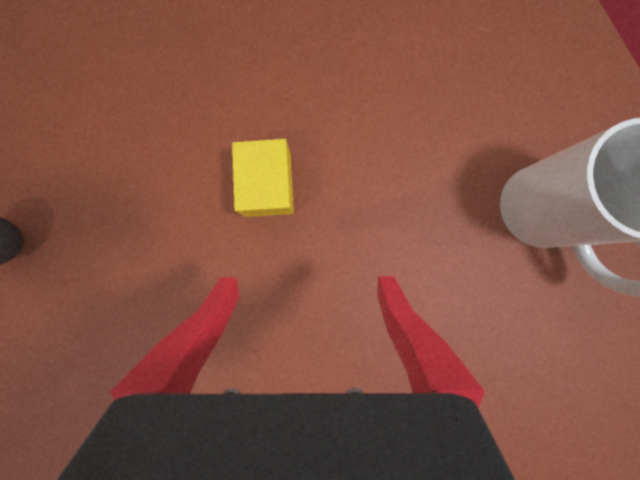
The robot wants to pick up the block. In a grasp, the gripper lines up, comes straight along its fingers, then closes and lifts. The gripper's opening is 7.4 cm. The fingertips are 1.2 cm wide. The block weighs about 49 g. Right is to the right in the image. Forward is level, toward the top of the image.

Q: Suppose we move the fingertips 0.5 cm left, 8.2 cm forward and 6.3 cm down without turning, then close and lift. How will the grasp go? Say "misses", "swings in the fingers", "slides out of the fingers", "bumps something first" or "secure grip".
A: bumps something first

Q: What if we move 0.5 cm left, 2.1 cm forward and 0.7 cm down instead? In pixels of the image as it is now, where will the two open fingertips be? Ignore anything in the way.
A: [233, 247] and [365, 246]

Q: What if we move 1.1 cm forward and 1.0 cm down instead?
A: [243, 266] and [373, 265]

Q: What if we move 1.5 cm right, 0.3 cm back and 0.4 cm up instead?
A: [265, 293] and [409, 292]

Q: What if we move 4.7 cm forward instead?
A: [240, 199] and [376, 197]
